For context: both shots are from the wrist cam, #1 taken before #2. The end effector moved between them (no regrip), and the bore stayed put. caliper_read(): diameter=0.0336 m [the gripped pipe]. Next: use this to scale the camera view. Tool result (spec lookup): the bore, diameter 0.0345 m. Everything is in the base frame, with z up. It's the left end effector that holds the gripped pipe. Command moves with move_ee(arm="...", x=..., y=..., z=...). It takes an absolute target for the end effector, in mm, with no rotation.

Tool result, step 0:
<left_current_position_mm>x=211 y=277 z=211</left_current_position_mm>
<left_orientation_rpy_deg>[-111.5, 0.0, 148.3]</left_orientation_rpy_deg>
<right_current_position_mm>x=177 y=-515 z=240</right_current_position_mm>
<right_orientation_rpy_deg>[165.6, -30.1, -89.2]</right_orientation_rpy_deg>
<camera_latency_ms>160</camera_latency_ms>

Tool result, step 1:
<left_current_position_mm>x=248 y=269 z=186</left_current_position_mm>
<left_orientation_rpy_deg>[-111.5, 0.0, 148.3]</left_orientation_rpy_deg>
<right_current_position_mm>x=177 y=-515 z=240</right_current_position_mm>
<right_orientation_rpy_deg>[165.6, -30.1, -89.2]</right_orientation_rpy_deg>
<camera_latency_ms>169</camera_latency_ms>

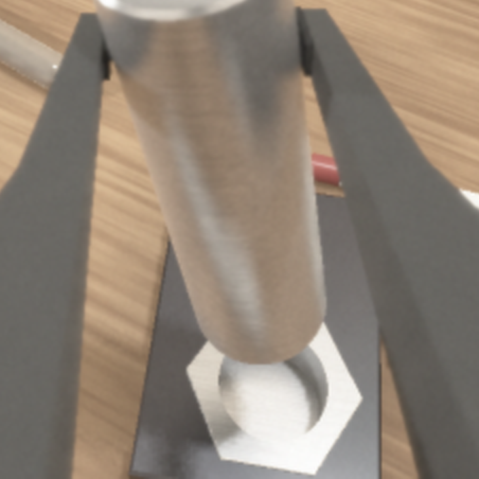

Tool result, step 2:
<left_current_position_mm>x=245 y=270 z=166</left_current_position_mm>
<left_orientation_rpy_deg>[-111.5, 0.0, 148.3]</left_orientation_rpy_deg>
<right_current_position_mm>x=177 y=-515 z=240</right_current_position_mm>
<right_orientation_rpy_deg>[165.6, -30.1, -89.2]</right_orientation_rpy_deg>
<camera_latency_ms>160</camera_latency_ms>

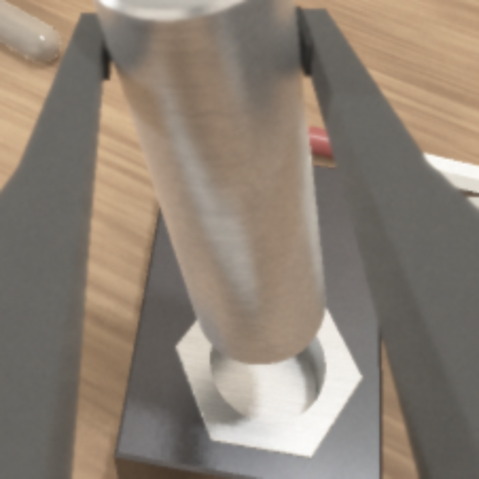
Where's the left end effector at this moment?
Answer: x=245 y=270 z=166
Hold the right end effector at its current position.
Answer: move_ee(arm="right", x=177, y=-515, z=240)
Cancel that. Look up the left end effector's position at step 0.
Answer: x=211 y=277 z=211
